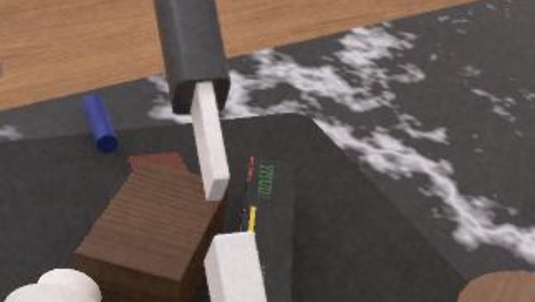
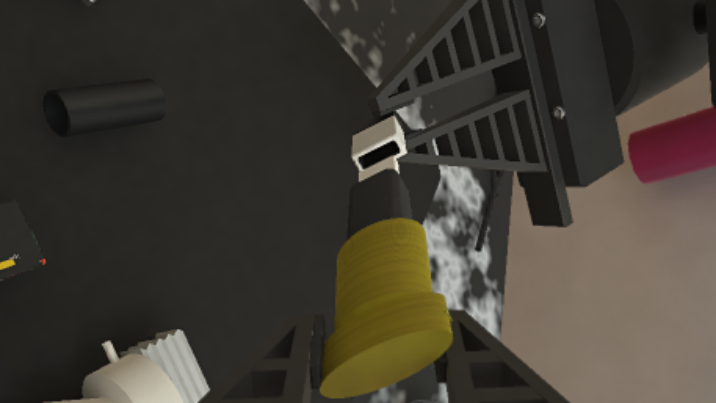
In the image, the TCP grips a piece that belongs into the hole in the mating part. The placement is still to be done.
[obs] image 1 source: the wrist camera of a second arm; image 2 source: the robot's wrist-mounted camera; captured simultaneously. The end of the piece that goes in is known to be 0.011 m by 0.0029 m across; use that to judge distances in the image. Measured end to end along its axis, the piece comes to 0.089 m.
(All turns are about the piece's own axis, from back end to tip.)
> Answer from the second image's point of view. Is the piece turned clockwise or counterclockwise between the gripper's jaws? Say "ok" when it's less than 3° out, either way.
Counterclockwise
